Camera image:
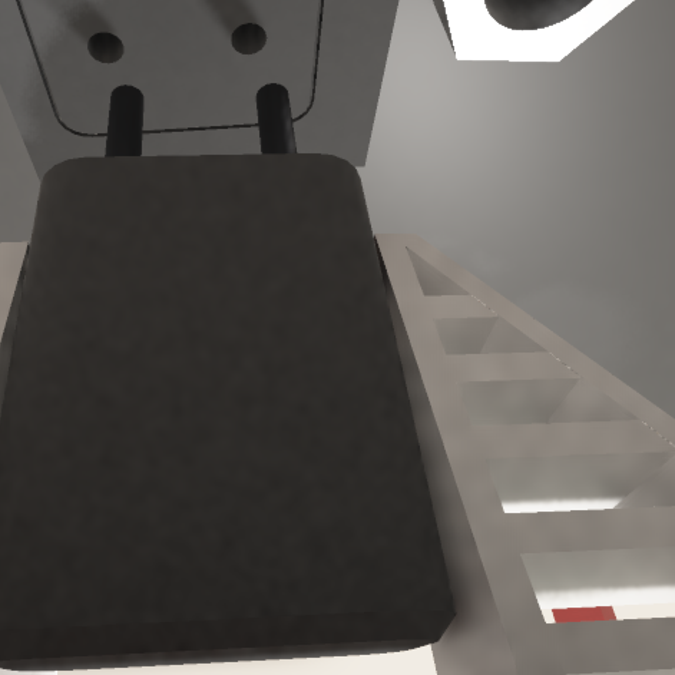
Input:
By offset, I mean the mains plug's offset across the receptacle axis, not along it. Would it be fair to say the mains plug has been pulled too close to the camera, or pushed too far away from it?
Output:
pushed

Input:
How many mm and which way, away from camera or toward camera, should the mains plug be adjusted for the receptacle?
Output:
3.5 mm toward the camera.

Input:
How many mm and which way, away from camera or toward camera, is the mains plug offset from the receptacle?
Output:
3.5 mm away from the camera.

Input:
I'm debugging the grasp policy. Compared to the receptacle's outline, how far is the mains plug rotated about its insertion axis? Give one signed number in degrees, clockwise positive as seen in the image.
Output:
3°

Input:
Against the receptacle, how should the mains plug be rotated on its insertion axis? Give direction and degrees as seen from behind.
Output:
Anticlockwise 3°

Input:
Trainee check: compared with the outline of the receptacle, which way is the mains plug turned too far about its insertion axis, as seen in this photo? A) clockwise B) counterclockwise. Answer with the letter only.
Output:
A

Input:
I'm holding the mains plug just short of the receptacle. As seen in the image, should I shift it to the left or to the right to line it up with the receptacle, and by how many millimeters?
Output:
To the left, 2.8 mm

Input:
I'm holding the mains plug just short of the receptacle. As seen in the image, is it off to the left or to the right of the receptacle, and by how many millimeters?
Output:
To the right, 2.8 mm

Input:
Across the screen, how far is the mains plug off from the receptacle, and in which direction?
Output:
2.8 mm to the right
